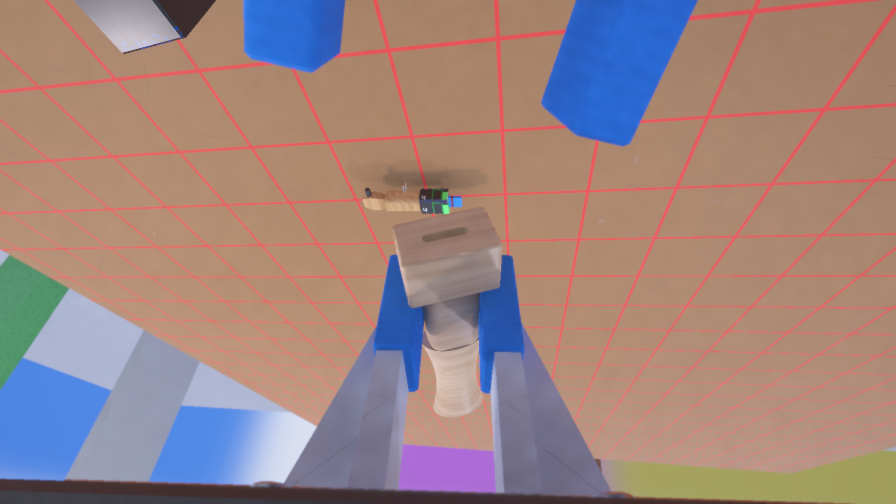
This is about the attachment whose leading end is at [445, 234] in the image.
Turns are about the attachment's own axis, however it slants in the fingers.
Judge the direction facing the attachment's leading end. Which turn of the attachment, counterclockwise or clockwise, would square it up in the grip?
clockwise

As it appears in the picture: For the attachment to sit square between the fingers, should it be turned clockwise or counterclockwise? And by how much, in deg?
clockwise, 16 degrees

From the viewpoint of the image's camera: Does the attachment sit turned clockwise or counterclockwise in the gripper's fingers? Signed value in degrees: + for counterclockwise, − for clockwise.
16
